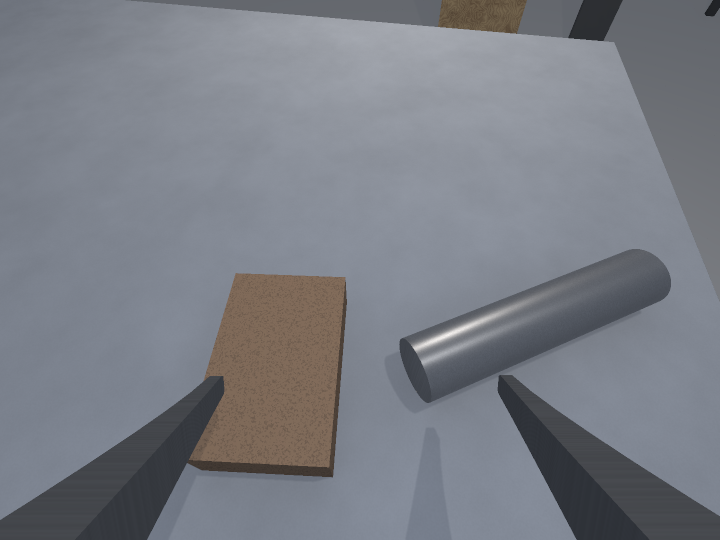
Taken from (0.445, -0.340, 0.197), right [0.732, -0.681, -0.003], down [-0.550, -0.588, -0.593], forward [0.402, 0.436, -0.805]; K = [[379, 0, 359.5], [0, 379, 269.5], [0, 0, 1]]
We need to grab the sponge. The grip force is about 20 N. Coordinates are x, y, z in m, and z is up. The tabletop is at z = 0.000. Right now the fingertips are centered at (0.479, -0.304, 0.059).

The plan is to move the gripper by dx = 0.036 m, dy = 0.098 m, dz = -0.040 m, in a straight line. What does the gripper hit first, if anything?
Nothing

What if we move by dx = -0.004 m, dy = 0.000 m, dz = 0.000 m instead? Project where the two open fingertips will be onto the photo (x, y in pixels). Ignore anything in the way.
(214, 390) and (492, 389)
